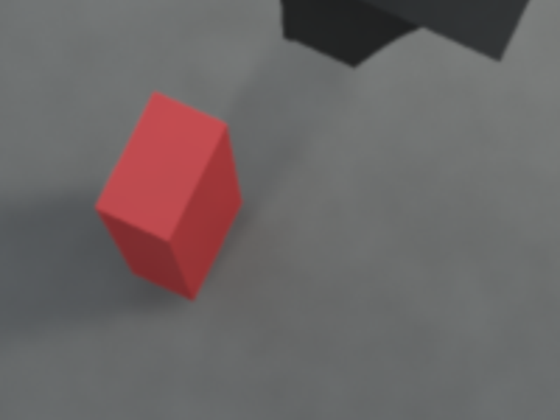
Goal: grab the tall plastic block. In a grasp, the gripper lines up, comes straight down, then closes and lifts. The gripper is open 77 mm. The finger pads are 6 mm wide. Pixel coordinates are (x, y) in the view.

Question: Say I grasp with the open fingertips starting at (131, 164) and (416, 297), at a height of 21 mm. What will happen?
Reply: It's held firmly, and lifts cleanly.
